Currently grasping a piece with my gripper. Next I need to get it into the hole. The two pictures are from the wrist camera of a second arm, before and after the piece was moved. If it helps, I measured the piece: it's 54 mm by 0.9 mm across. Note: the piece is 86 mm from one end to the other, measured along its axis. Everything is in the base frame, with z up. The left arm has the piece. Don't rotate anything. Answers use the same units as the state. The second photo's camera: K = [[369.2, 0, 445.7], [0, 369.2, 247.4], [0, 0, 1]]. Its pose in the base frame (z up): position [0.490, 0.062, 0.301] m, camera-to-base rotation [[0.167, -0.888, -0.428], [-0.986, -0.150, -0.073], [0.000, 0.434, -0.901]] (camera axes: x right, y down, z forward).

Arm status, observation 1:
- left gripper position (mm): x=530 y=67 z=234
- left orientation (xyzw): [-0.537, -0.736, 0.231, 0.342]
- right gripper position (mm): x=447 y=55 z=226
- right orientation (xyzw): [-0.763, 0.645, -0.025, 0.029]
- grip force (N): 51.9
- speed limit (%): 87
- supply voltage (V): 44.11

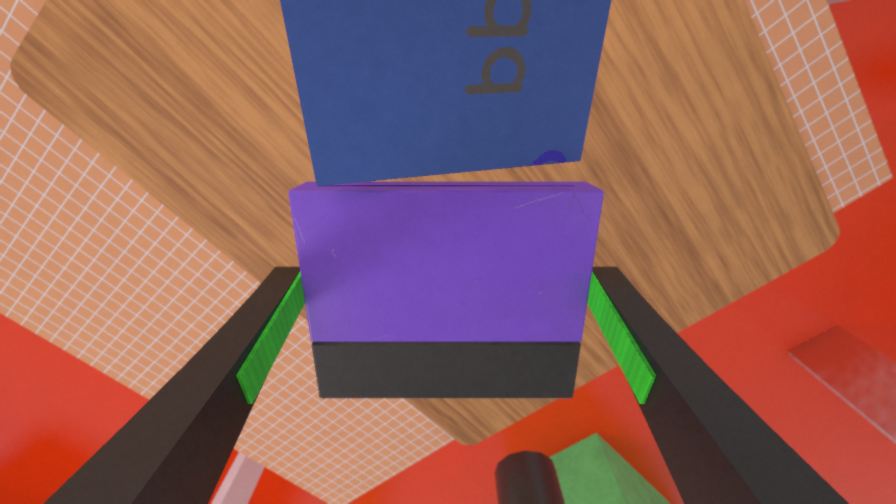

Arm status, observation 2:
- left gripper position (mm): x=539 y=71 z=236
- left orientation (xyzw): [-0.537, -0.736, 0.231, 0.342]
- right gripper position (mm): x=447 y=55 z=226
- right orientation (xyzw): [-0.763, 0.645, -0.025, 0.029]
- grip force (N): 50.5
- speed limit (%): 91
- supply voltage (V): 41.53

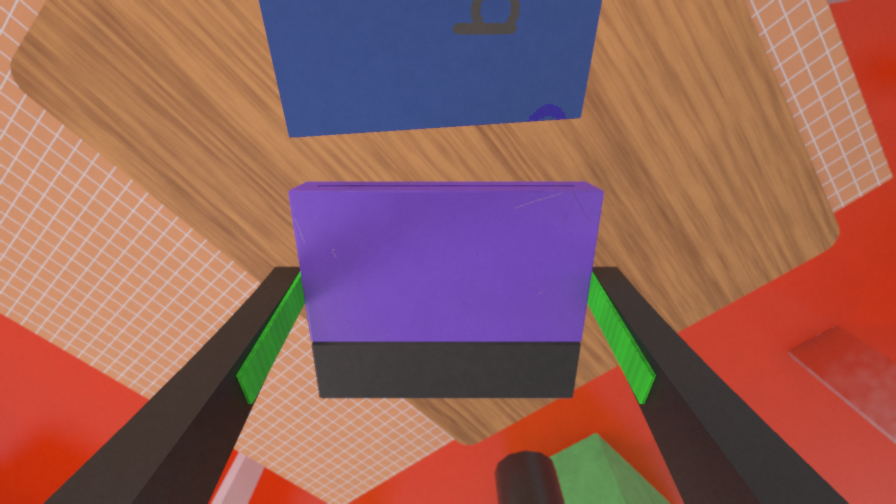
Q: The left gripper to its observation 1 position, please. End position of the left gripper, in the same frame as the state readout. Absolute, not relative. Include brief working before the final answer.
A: Now at x=539 y=71 z=236
Move by x=-9 y=-4 z=-2
x: 539 - 9 = 530
y: 71 - 4 = 67
z: 236 - 2 = 234
Answer: x=530 y=67 z=234
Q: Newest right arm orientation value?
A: [-0.763, 0.645, -0.025, 0.029]
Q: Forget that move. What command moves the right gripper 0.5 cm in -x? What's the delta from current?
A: x=-5 y=0 z=0
